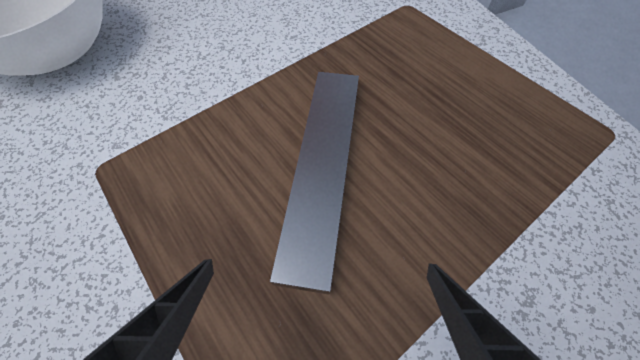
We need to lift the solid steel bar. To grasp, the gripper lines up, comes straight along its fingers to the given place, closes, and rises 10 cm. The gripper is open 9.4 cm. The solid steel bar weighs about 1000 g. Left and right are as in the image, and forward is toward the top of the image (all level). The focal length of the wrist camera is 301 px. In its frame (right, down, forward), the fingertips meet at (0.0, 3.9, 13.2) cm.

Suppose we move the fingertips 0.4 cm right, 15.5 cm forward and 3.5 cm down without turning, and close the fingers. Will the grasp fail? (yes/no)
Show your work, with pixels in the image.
Open fingertips: (266, 80) and (384, 81)
Their height above the table: 6.3 cm
Way in: clear.
Between the pads: nothing. They close 6.1 cm to the side of it.
Answer: yes

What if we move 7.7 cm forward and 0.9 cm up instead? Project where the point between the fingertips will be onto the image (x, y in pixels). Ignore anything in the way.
(319, 120)
